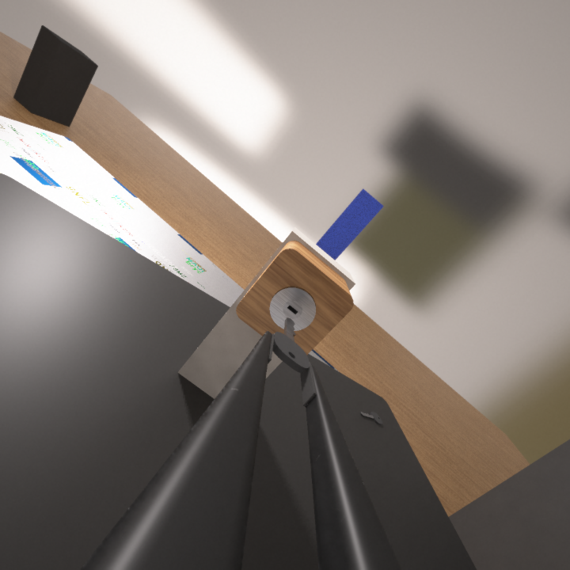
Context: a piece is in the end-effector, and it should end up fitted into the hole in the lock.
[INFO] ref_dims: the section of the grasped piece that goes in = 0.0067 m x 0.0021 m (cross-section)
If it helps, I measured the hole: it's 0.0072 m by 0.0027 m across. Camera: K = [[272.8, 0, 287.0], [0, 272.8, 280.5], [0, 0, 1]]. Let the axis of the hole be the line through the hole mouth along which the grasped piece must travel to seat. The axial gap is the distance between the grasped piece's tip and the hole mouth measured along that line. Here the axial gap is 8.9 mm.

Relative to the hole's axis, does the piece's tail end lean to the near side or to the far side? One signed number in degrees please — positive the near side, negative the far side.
5
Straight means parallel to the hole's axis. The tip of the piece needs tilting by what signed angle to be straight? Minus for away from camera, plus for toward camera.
+5°
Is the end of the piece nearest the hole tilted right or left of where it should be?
left
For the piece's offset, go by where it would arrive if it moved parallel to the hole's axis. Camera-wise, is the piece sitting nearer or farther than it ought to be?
farther
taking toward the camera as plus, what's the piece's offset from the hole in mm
-4 mm
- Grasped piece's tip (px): [290, 320]
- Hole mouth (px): [292, 309]
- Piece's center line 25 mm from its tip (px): [290, 336]
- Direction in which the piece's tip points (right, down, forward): [0.01, -0.19, 0.98]
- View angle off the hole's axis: 22°
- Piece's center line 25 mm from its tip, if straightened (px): [286, 339]
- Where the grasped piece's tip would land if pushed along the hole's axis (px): [291, 315]
